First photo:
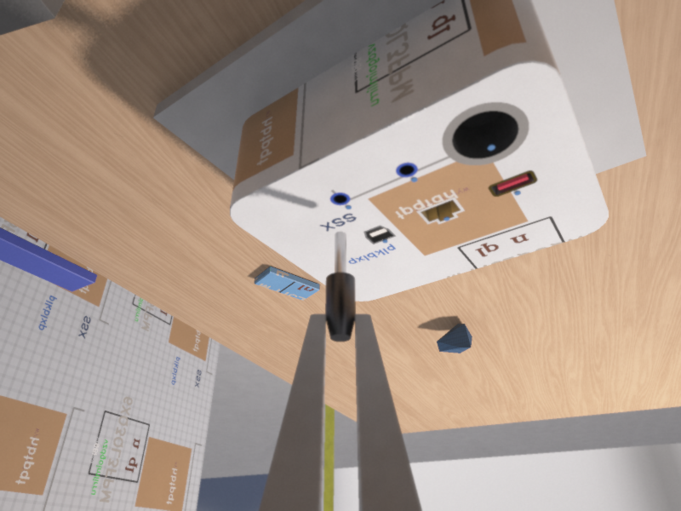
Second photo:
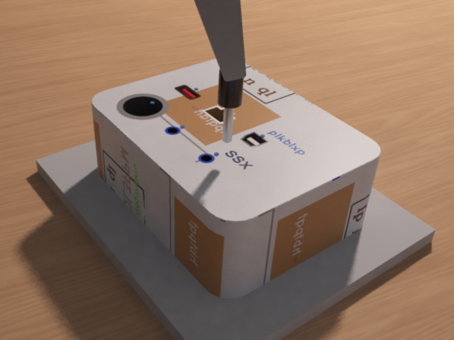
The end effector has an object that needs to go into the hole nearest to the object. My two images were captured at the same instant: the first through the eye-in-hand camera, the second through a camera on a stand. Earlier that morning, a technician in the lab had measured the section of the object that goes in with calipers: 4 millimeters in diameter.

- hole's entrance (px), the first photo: [340, 199]
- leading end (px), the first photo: [340, 233]
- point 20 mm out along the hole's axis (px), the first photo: [340, 248]
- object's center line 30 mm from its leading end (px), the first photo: [340, 313]
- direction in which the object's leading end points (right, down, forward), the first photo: [0.00, -0.85, 0.53]
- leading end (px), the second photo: [226, 141]
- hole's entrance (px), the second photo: [206, 158]
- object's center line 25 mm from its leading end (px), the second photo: [230, 86]
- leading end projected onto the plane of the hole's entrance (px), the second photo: [225, 158]
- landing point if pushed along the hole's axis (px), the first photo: [340, 213]

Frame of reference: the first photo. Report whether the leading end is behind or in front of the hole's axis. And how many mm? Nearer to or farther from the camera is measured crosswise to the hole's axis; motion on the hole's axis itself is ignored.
behind, 8.0 mm

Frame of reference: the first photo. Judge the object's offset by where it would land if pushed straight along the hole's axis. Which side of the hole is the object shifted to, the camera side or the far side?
The far side, 8.0 mm.

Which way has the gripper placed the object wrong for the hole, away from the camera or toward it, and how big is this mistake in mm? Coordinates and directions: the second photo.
Away from the camera, 0.7 mm.

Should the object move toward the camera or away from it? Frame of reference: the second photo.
toward
